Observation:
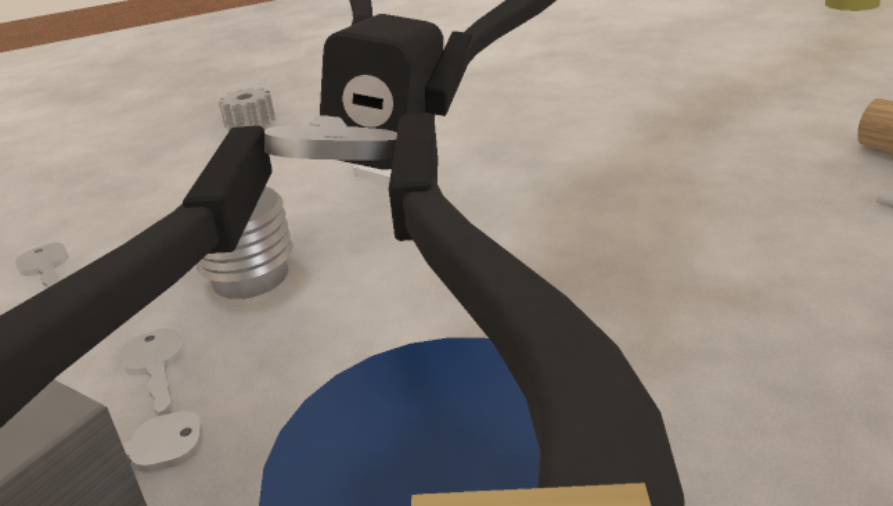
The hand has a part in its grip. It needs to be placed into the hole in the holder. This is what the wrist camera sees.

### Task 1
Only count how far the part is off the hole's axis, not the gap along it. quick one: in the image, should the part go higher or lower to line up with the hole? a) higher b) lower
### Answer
b

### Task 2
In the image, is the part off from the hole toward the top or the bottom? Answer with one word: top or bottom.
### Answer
top

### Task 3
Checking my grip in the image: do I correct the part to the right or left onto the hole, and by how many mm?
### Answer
Right, 2.1 mm

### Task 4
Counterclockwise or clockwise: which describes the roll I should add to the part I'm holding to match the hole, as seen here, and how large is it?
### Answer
Clockwise, 5°.

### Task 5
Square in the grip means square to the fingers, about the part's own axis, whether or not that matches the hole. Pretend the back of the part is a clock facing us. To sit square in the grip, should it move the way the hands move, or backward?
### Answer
It should move backward, 7°.

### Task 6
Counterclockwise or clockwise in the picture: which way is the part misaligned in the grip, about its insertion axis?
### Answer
clockwise

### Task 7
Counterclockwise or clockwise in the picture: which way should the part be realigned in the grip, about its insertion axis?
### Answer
counterclockwise

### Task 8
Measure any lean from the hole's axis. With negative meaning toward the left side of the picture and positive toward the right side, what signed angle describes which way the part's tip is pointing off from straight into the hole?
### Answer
-26°

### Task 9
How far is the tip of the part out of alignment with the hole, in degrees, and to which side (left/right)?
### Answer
26 degrees, left

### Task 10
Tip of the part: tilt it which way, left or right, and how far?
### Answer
26° to the right

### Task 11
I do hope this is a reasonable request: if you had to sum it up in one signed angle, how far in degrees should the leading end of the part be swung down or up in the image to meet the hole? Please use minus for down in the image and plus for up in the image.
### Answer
+10°

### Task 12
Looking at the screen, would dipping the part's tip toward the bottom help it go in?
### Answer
No
